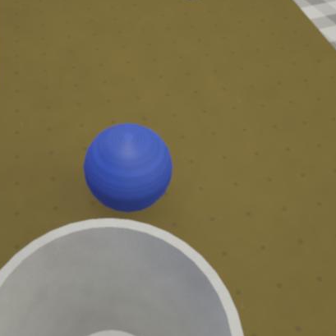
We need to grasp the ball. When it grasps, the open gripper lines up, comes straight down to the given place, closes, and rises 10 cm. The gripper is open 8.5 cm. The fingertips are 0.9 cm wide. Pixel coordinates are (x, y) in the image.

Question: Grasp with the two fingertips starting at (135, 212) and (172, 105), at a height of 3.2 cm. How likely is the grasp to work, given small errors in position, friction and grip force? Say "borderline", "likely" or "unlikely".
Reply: borderline
